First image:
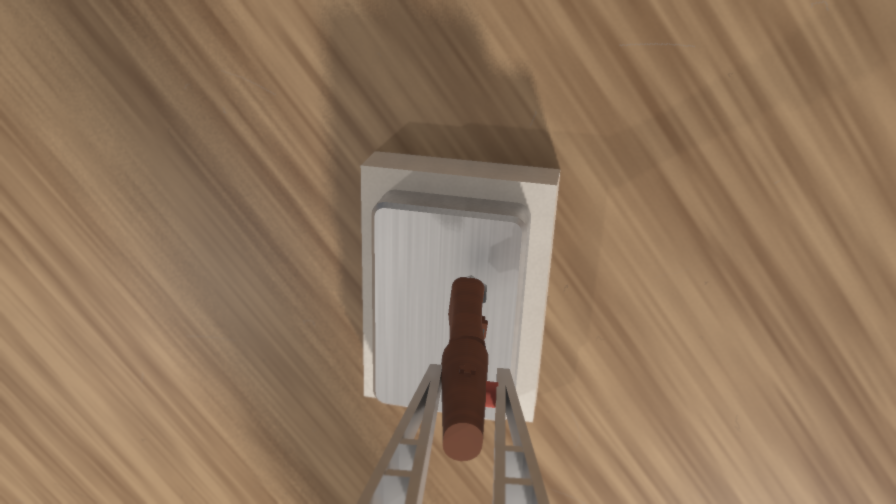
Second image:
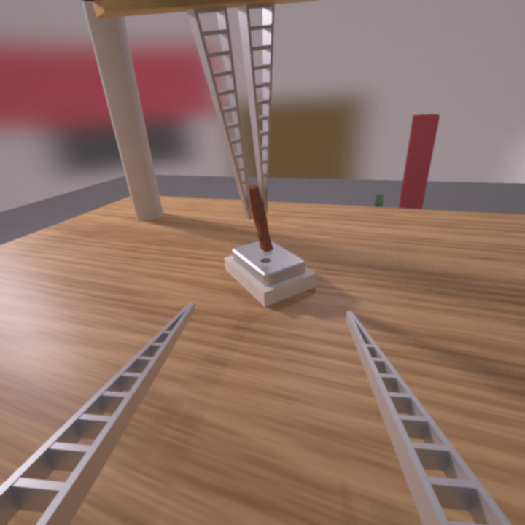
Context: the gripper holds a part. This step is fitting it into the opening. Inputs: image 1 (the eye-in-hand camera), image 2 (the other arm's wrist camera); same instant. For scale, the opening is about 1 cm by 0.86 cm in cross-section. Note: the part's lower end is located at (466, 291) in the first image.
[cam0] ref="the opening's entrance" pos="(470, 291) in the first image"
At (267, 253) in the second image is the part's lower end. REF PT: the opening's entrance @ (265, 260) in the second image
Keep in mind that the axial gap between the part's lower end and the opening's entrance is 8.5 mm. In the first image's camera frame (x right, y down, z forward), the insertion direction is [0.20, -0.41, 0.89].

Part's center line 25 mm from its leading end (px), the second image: (261, 226)
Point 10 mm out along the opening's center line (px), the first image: (463, 310)
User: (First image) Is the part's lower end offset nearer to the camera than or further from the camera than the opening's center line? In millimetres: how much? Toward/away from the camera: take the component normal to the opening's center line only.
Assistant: 4.6 mm nearer
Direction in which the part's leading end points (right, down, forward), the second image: [0.20, 0.83, 0.52]
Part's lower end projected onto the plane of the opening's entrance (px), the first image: (472, 276)
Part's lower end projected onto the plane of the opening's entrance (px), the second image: (268, 262)
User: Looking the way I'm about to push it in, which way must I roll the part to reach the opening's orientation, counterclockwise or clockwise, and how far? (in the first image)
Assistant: Counterclockwise, 4°.
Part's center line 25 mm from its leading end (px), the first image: (465, 344)
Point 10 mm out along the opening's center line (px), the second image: (265, 249)
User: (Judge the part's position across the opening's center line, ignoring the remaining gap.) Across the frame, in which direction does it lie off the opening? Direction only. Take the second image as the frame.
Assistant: right
